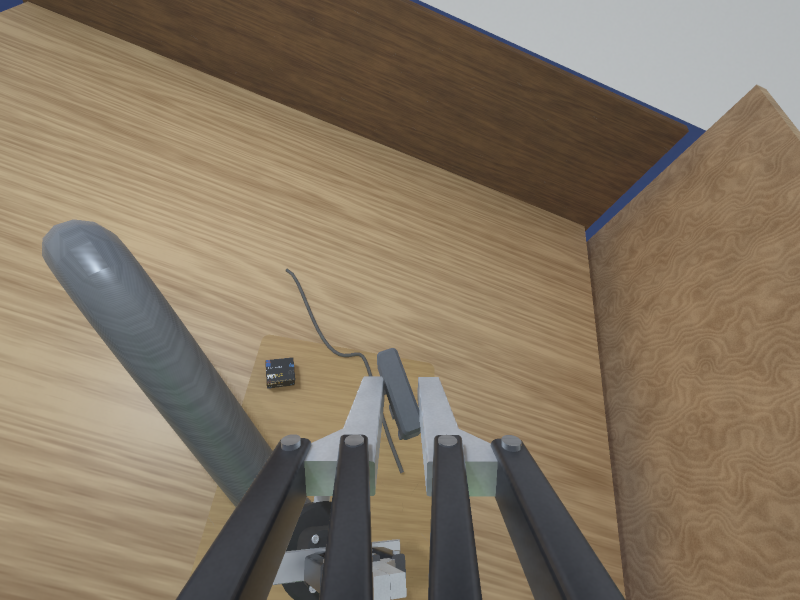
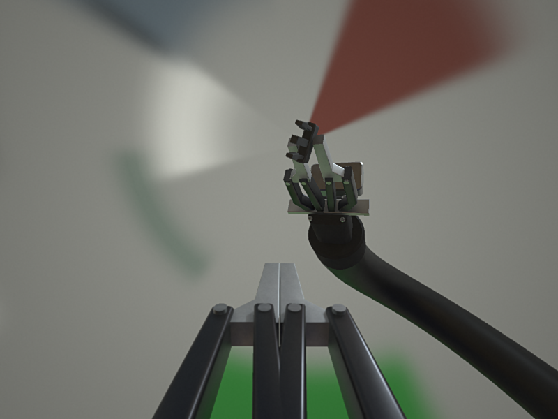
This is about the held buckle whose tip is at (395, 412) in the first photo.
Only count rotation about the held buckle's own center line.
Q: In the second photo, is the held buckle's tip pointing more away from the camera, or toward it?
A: Toward
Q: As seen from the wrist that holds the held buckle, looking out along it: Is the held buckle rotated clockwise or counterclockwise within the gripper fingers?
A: Counterclockwise
